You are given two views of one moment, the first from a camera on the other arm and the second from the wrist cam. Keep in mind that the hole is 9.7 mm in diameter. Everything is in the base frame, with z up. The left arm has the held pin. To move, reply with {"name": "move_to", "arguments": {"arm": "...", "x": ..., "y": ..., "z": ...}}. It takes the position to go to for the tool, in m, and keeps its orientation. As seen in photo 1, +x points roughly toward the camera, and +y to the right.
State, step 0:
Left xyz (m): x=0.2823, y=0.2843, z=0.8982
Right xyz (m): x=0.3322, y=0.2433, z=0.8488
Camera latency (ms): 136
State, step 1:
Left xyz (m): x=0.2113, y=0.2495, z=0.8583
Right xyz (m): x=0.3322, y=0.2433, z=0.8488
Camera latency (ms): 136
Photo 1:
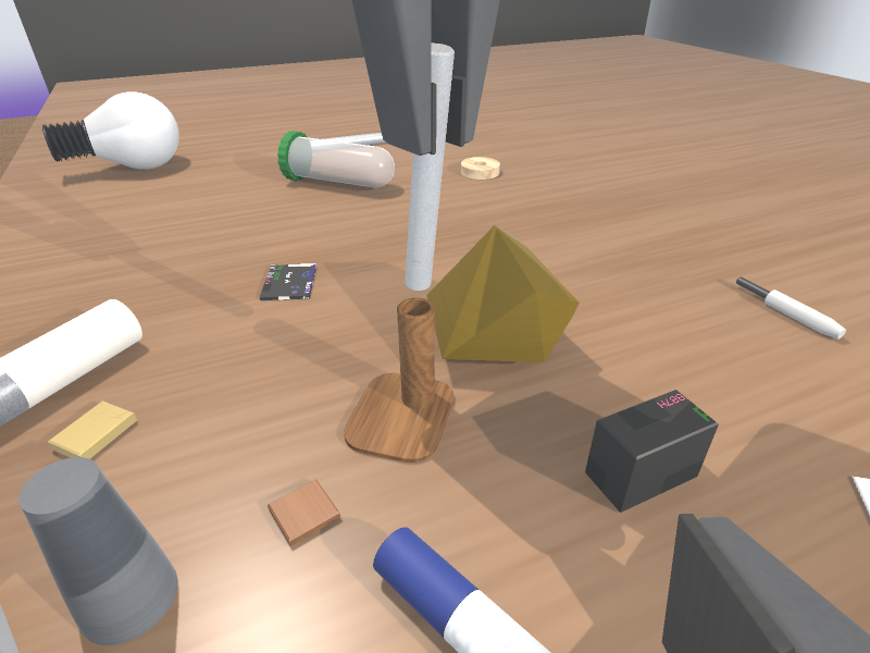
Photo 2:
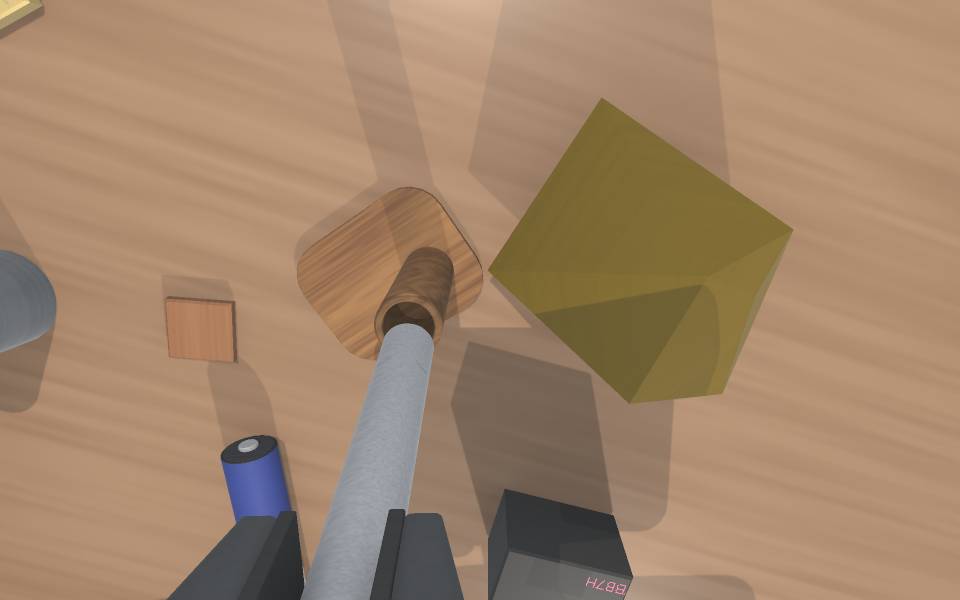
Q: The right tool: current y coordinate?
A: 0.2433

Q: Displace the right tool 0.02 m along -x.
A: {"name": "move_to", "arguments": {"arm": "right", "x": 0.3122, "y": 0.2433, "z": 0.8488}}
